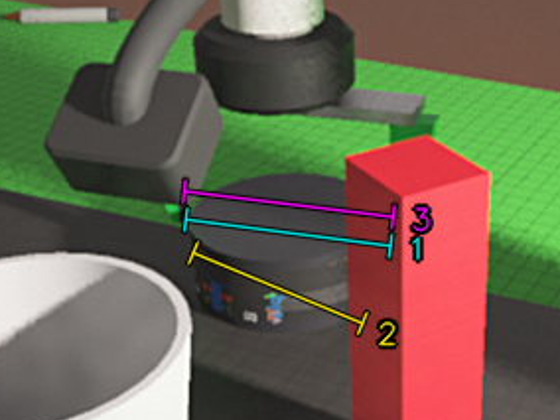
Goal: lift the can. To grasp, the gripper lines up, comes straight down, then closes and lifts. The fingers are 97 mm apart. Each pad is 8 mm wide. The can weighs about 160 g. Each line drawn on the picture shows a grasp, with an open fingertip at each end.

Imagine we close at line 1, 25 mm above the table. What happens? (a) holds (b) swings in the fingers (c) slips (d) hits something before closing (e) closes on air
a
